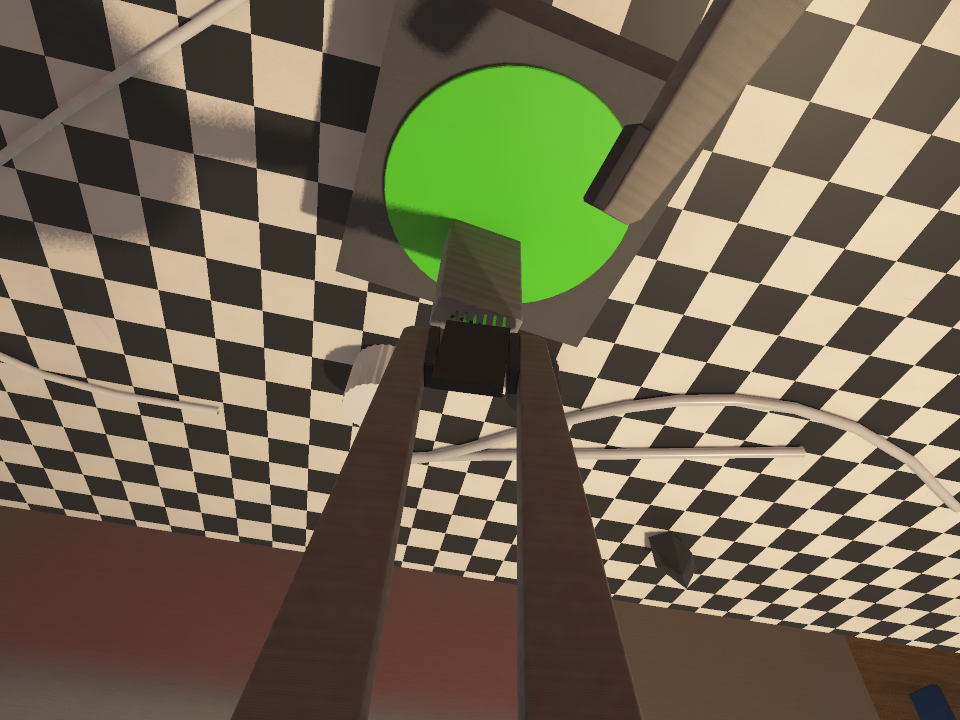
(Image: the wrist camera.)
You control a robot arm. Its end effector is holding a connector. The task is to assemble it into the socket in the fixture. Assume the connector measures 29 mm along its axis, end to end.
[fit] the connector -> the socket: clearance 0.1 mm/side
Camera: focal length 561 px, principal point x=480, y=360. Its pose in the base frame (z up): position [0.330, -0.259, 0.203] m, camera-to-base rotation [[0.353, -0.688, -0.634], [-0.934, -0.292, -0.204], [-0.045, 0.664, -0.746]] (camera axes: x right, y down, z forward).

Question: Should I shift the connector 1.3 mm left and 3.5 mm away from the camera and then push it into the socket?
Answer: Not yet. Tilt the connector's back end 3.9° right and 2.2° away from the camera, pivoting on its tip. Turn it 15.9° clockwise, as seen from its back end. Then make that move, and slide it straight in.

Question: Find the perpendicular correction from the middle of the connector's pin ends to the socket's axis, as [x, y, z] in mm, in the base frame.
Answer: [-3.7, 0.2, 0.0]

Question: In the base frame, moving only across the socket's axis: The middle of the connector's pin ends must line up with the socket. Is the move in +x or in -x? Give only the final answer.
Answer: -x

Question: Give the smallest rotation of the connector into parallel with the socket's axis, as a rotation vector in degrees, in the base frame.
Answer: [4, -1, 0]

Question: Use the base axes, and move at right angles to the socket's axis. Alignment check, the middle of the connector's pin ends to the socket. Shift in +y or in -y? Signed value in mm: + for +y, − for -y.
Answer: 0.2

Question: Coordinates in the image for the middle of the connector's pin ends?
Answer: x=480, y=315

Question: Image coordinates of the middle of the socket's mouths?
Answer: x=475, y=323

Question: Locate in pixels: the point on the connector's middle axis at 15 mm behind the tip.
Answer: x=474, y=350

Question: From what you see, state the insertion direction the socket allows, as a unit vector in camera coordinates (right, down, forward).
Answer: [0.05, -0.66, 0.75]

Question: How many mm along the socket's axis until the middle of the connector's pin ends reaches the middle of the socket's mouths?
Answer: 0.6 mm

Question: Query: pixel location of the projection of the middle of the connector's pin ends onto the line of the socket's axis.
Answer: x=475, y=325

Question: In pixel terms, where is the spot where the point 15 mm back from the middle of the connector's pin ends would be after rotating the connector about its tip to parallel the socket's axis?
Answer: x=478, y=352
